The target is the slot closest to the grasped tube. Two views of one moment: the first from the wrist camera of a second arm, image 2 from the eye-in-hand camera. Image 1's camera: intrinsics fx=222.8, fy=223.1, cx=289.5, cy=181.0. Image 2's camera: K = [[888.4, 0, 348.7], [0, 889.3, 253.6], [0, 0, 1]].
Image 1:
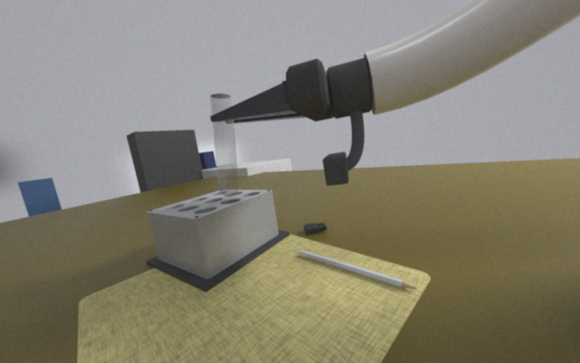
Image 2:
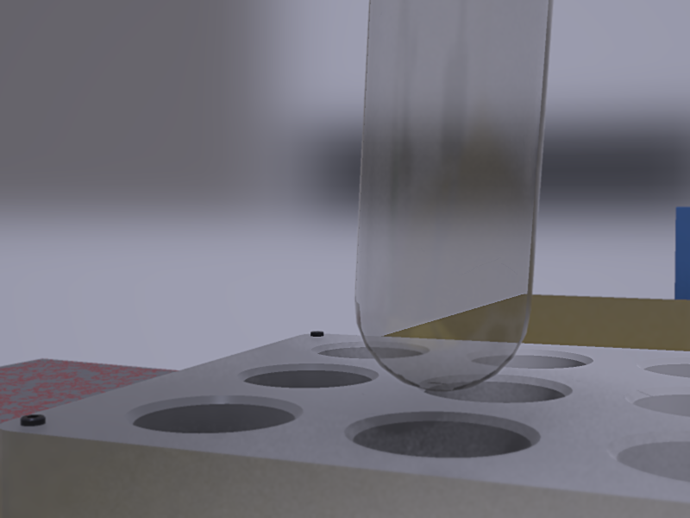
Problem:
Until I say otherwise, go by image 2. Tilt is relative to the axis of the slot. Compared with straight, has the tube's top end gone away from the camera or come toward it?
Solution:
Toward

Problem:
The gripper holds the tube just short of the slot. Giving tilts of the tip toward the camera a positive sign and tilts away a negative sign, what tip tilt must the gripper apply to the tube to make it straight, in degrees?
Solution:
+4°

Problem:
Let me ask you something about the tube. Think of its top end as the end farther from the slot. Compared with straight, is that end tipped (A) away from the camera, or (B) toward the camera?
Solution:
B

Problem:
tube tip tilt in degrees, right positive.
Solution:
-3

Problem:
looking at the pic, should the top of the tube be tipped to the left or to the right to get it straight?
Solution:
left

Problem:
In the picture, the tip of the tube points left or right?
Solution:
left

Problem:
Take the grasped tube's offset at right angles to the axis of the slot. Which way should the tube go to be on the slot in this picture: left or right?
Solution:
right
